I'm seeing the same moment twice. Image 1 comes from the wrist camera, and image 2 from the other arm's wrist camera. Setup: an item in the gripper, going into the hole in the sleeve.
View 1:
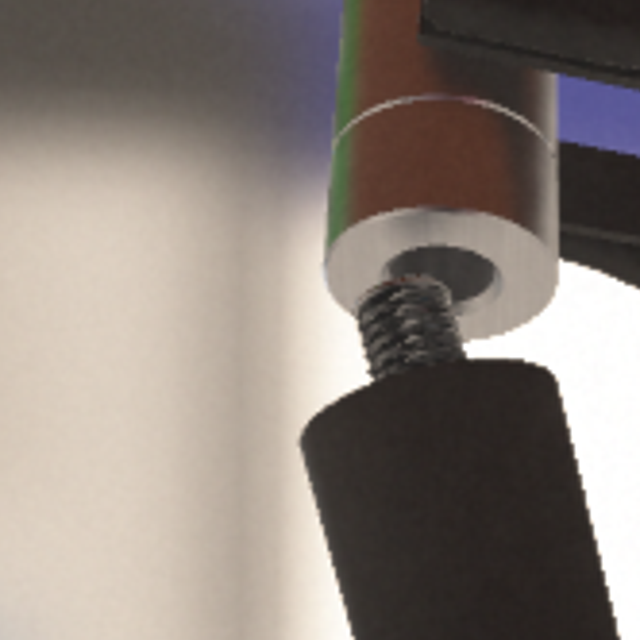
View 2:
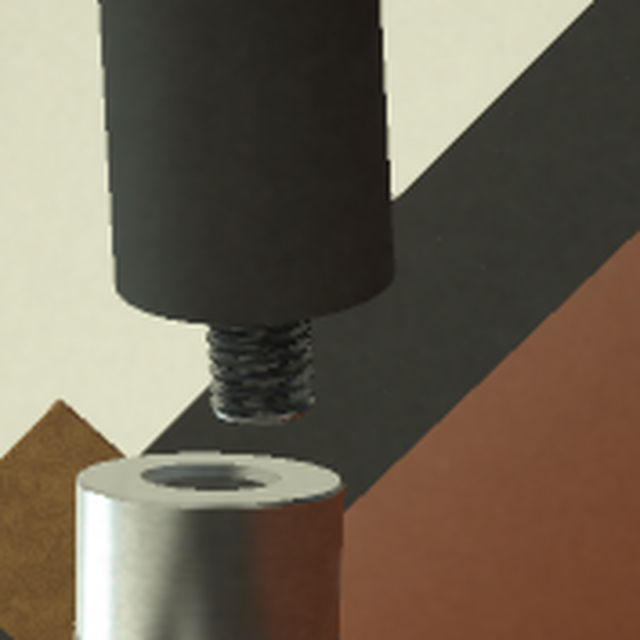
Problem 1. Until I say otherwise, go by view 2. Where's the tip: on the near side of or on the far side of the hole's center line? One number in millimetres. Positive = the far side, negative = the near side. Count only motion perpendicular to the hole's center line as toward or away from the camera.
5.0

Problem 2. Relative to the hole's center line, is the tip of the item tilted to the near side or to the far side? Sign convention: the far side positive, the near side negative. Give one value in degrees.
16

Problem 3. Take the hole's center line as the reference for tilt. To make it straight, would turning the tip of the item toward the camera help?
Yes

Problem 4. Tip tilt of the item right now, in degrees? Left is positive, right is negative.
-5°

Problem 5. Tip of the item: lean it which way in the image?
Left
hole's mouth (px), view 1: [441, 282]
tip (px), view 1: [400, 298]
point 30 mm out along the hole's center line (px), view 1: [433, 543]
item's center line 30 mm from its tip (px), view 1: [474, 582]
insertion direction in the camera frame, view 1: [-0.03, -0.87, 0.49]
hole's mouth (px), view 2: [211, 476]
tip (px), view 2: [262, 404]
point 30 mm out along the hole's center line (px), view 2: [217, 140]
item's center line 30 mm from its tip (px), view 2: [244, 84]
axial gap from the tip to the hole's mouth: 6.0 mm
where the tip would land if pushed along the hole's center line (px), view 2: [261, 467]
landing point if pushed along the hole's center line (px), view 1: [402, 249]

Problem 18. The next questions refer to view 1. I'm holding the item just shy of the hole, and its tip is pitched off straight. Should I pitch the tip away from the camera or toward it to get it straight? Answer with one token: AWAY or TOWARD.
AWAY

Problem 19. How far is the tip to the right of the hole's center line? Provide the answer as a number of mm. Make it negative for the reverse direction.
-4.1

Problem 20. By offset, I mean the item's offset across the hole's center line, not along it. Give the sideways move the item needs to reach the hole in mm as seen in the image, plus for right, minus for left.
+4.1 mm
